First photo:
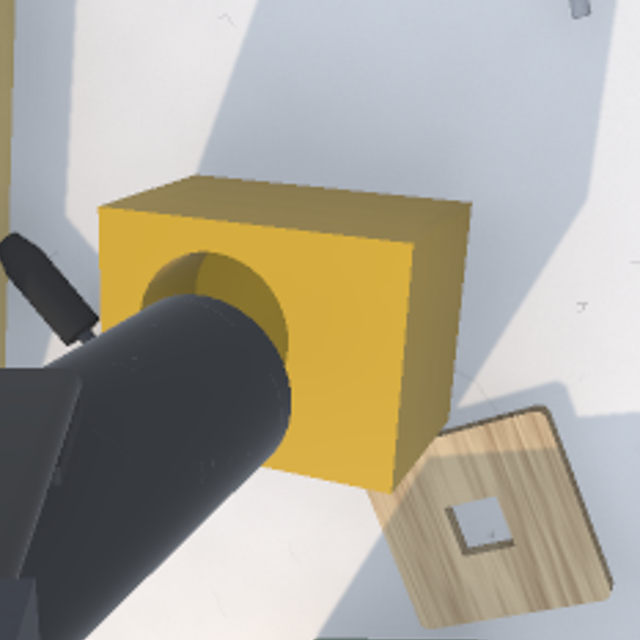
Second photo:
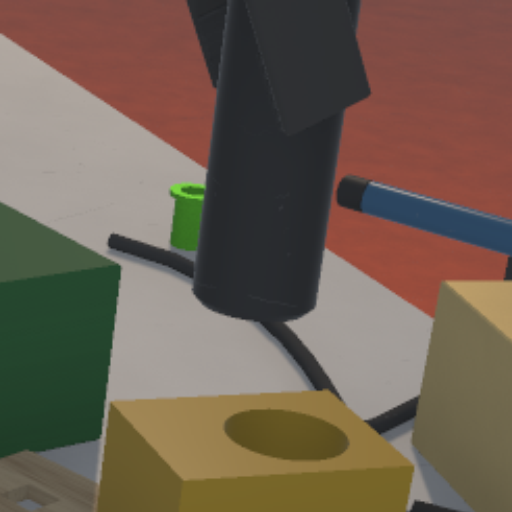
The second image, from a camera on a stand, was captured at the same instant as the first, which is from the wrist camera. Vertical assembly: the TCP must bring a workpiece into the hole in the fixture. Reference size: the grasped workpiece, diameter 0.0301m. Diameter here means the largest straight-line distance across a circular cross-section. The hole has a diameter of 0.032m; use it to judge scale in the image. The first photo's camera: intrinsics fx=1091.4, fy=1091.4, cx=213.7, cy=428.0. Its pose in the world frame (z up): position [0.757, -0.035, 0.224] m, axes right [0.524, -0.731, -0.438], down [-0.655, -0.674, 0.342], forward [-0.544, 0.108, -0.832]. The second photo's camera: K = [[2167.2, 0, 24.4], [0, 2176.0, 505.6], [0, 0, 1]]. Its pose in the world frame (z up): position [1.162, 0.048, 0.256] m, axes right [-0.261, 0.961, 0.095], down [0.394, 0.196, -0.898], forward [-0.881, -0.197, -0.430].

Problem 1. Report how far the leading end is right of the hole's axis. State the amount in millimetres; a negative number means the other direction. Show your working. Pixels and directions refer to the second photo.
Leading end at (252, 304), hole at (286, 434)
Gap along the axis ≈ 37.6 mm
Pushed straight in, it lands at (231, 446)
Its miss has a component of 52.2 px left
Scale that way ≈ 4.0 px/mm
Offset = 52.2 / 4.0 = 13.0 mm
Answer: -13.0
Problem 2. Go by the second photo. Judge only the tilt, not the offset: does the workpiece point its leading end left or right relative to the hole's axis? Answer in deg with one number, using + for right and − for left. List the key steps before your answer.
Leading end at (252, 304)
30 mm back along its center line: (269, 183)
If it were straight, that would be at (270, 184)
The difference has a component of 1.5 px left
At about 4.26 px/mm, that's 1.5 / 4.26 = 0.4 mm
Its tail end leans asin(0.4 / 30) = 1° that way, so its leading end points right
Answer: 1
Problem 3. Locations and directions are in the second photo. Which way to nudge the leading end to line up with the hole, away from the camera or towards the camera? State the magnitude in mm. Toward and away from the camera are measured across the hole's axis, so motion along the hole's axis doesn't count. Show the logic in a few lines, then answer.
The second photo: leading end at (252, 304), hole at (286, 434)
The first photo: leading end at (207, 383), hole at (211, 333)
Let g be the gap along the axis, d the offset away from the second photo's camera, and s the offset to the right in the second photo
s ≈ -13.0 mm
In the second photo it looks 29.6 mm out along the axis: 0.92 g + 0.39 d = 29.6
In the first photo it looks 4.6 mm out along the axis: 0.51 g + 0.78 d + 0.36 s = 4.6
Solving: g = 37.5 mm, d = -12.6 mm
Answer: away, 12.6 mm
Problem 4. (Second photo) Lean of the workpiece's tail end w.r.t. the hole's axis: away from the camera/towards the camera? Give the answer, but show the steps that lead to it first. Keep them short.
If it were straight, the workpiece would be seen about 71° from end-on
It's seen about 73° from end-on
Its tail end leans 73 - 71 = 2° away from the camera, so its leading end points towards the camera
Answer: away
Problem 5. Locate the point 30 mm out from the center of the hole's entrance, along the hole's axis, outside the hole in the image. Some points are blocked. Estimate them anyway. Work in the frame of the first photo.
(134, 381)
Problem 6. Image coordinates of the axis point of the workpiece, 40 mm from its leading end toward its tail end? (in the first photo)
(66, 491)
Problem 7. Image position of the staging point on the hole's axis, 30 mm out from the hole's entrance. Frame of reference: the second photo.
(304, 323)
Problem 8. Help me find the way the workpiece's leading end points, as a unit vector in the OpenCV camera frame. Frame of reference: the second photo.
[-0.09, 0.91, 0.40]
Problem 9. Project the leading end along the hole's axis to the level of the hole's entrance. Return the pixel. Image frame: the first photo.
(297, 321)
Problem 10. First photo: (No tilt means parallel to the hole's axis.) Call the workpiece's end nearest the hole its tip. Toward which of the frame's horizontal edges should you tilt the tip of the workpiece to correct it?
Toward the bottom edge
